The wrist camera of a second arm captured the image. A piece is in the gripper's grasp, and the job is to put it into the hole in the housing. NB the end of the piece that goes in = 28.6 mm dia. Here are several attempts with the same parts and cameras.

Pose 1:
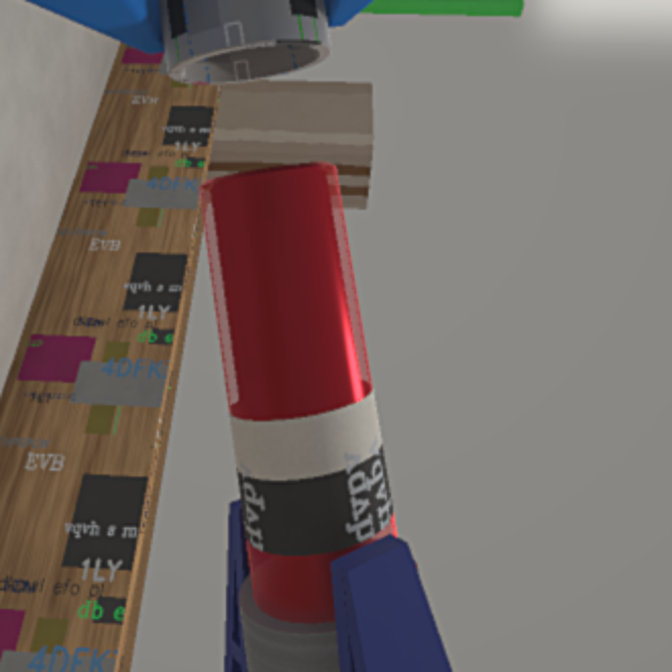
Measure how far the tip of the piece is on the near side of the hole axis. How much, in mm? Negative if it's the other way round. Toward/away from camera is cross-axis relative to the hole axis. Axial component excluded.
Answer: 0.0
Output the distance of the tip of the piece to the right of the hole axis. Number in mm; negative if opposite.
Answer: 0.0
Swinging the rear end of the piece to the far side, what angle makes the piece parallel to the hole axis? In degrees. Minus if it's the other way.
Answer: 0
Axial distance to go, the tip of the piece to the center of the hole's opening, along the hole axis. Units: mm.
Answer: 22.9 mm

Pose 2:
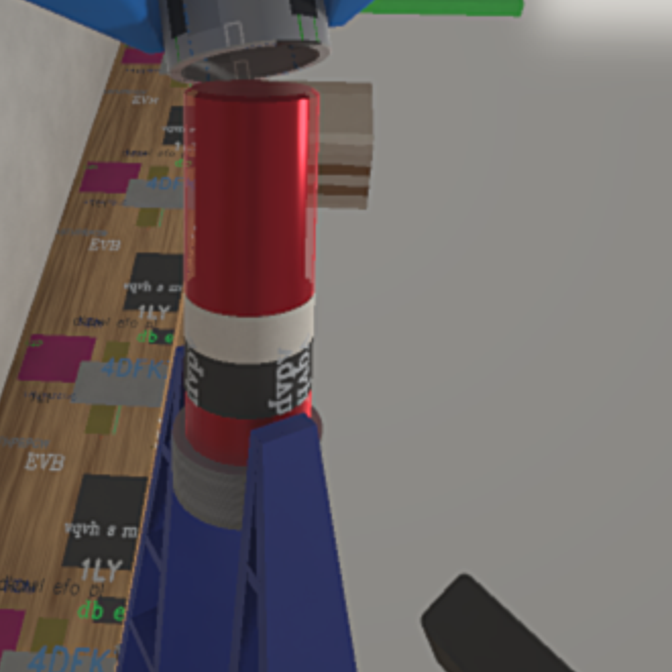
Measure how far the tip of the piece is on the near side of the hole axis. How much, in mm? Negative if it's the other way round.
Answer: -0.1
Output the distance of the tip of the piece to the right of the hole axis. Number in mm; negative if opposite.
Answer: -0.4
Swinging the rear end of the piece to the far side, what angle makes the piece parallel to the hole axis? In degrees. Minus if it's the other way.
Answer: -19
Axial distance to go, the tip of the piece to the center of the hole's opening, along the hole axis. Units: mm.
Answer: 4.7 mm

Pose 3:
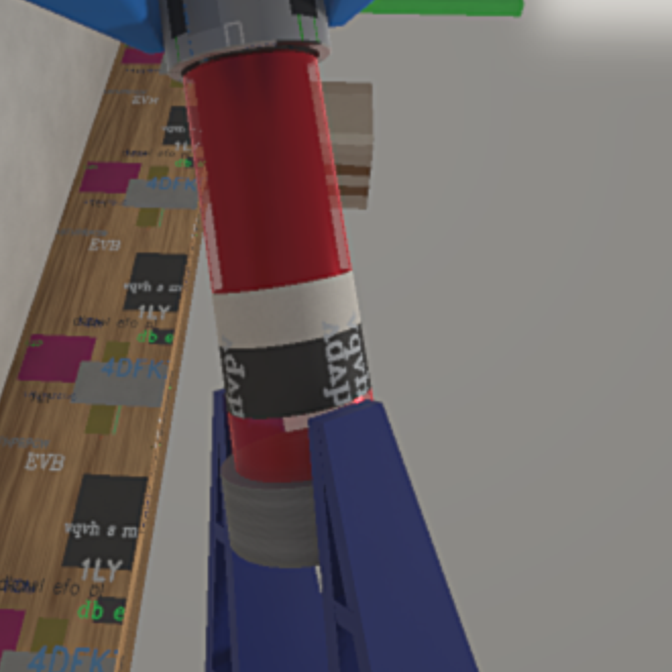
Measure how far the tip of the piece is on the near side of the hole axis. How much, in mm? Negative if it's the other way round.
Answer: -0.1
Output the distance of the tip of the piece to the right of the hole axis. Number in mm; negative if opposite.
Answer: -0.2
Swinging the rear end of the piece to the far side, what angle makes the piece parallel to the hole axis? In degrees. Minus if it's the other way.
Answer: 0
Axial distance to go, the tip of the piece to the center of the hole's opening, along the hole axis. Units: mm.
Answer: 0.1 mm
